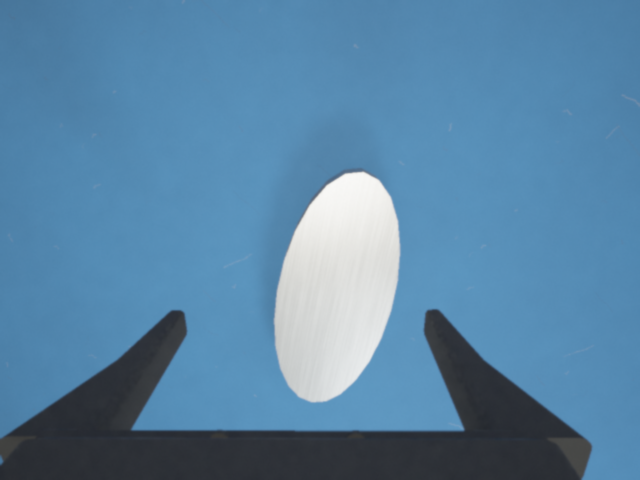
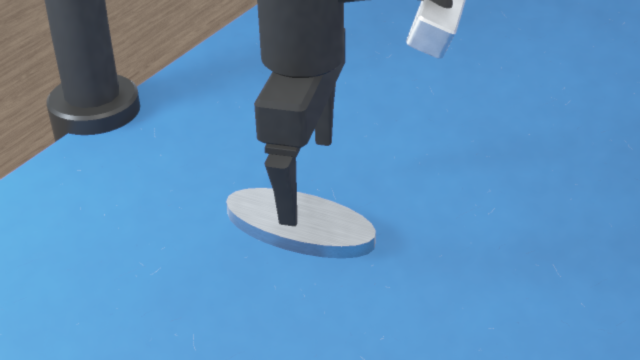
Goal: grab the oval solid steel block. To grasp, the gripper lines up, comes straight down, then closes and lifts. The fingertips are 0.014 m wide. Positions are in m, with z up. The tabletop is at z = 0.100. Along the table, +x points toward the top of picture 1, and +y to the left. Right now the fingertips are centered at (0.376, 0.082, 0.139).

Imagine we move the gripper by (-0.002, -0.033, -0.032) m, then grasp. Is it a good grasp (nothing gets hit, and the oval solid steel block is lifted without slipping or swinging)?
Yes

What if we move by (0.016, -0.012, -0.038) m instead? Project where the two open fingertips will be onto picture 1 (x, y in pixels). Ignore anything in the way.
(230, 256) and (433, 255)

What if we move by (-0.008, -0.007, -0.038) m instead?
(223, 296) and (418, 295)

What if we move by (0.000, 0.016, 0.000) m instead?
(150, 322) and (388, 321)

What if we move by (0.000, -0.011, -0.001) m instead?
(210, 320) and (447, 320)

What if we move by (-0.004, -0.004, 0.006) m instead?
(192, 338) and (437, 337)

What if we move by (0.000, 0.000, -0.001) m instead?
(186, 321) and (423, 320)
